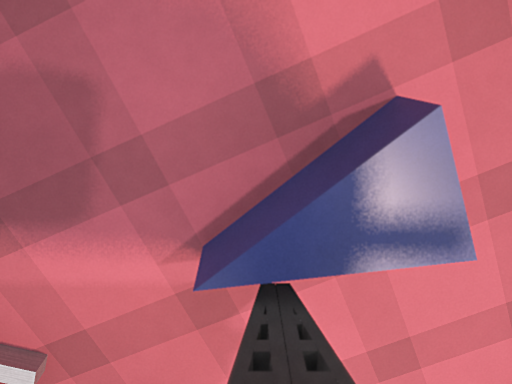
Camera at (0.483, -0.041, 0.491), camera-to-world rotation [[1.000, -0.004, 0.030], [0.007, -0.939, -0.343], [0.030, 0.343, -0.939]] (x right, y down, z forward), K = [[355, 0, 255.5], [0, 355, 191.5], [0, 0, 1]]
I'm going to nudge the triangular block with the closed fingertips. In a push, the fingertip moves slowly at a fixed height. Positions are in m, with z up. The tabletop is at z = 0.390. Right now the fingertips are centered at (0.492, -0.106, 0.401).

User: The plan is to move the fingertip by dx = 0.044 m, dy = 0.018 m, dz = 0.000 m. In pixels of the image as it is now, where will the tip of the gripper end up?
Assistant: (428, 240)

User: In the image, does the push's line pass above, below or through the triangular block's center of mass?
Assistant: Below it

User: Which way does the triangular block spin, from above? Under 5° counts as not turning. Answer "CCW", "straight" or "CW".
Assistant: CCW
